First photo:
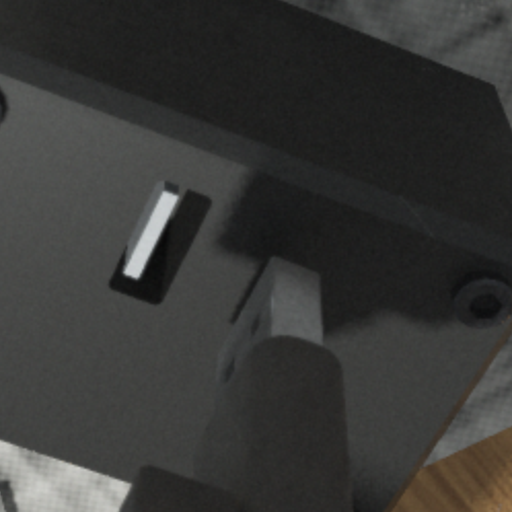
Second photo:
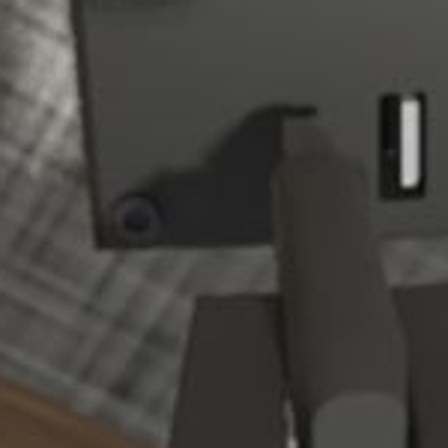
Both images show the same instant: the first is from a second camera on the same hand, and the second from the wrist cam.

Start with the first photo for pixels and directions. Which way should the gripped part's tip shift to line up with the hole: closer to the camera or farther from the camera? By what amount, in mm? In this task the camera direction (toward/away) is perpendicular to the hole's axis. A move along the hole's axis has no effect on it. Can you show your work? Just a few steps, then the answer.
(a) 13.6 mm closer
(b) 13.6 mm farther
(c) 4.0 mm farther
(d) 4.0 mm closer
The first photo: tip at (267, 314), hole at (159, 244)
The second photo: tip at (305, 170), hole at (402, 148)
Let g be the gap along the axis, d the offset away from the first photo's camera, and s the offset to the right in the first photo
s ≈ 9.7 mm
In the first photo it looks 5.2 mm out along the axis: 0.58 g + 0.81 d - 0.06 s = 5.2
In the second photo it looks -0.7 mm out along the axis: 0.43 g - 0.9 d + 0.1 s = -0.7
Solving: g = 4.4 mm, d = 4.0 mm
So: d
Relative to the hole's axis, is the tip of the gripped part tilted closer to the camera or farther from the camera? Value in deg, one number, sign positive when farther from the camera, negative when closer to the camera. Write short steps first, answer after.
If it were straight, the gripped part would be seen about 38° from end-on
It's seen about 38° from end-on
Its back end leans 38 - 38 = 0°
So: 0
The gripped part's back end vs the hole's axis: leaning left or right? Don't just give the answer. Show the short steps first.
Tip at (267, 314)
20 mm back along its center line: (266, 488)
If it were straight, that would be at (274, 491)
The difference has a component of 8.1 px left
At about 13.85 px/mm, that's 8.1 / 13.85 = 0.6 mm
Its back end leans asin(0.6 / 20) = 2° that way, so its tip points right
So: left
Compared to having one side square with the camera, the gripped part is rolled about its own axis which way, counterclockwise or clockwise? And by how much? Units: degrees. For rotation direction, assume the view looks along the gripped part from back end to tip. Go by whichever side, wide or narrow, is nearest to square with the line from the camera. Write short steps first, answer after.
Across its tip, its midline runs from (243, 305) to (291, 323)
Square to the camera, that would run from (241, 314) to (293, 315)
So it's rolled about 24° clockwise
So: 24 deg clockwise
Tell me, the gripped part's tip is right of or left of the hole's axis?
right
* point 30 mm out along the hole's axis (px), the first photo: (134, 506)
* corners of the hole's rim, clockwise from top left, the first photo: (158, 178), (214, 199), (159, 307), (106, 287)
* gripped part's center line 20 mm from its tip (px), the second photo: (323, 269)
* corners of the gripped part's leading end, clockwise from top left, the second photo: (281, 117), (326, 115), (329, 220), (285, 223)
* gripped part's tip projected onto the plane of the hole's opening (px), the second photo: (304, 152)
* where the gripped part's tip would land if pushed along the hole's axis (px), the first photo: (266, 283)
